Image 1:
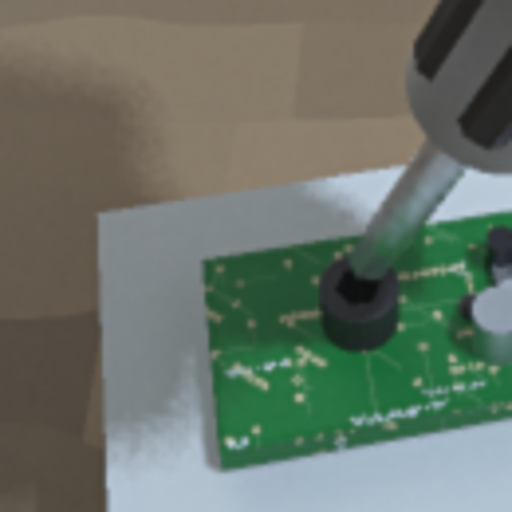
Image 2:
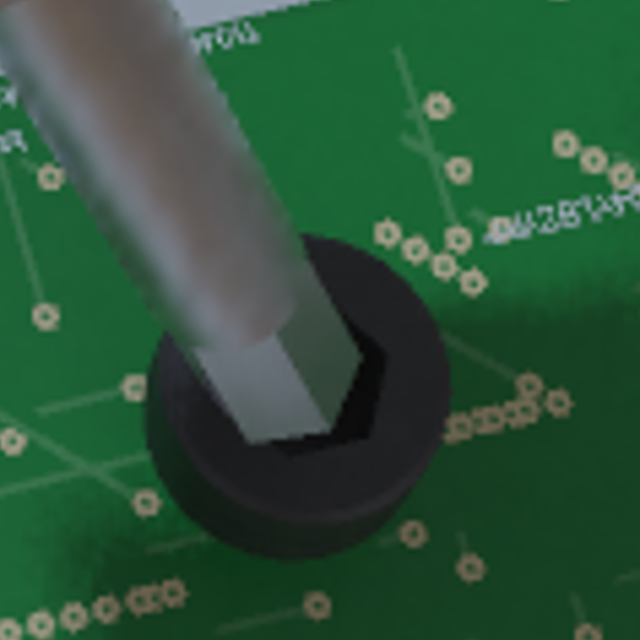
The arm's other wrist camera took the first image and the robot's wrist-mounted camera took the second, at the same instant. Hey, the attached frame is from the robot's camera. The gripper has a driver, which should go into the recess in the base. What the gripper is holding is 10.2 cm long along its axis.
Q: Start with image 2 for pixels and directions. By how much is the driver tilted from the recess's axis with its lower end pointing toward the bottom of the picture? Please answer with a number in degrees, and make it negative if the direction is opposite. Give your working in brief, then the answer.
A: Lower end at (283, 373)
20 mm back along its center line: (159, 161)
If it were straight, that would be at (344, 255)
The difference has a component of 105.5 px toward the top of the picture
At about 28.8 px/mm, that's 105.5 / 28.8 = 3.7 mm
Its top leans asin(3.7 / 20) = 11° that way, so its lower end points toward the bottom of the picture
Final answer: +11

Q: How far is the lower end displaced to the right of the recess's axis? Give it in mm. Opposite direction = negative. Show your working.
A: Lower end at (283, 373), recess at (306, 375)
Gap along the axis ≈ 4.8 mm
Pushed straight in, it lands at (270, 399)
Its miss has a component of 38.2 px to the left
Scale that way ≈ 26.32 px/mm
Offset = 38.2 / 26.32 = 1.5 mm
Final answer: -1.5

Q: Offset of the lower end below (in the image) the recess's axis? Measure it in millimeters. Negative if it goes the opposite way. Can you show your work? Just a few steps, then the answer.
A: Lower end at (283, 373), recess at (306, 375)
Gap along the axis ≈ 4.8 mm
Pushed straight in, it lands at (270, 399)
Its miss has a component of 23.6 px toward the bottom of the picture
Scale that way ≈ 26.38 px/mm
Offset = 23.6 / 26.38 = 0.9 mm
Final answer: +0.9

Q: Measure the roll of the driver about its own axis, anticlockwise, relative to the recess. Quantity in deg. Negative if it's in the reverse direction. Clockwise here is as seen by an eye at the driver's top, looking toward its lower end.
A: -9

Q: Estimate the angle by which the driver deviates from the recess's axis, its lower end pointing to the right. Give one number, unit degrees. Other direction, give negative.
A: +17

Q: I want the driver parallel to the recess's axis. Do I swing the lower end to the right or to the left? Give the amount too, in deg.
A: 17 degrees left

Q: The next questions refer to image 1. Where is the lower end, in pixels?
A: (368, 260)

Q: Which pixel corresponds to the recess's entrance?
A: (358, 285)

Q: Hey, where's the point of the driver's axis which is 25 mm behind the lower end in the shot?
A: (420, 189)

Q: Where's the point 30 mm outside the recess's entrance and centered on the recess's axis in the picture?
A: (350, 154)

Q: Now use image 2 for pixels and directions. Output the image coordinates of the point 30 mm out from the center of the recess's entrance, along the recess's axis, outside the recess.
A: (403, 193)

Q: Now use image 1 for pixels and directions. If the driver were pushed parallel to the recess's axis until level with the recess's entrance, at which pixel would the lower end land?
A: (369, 280)
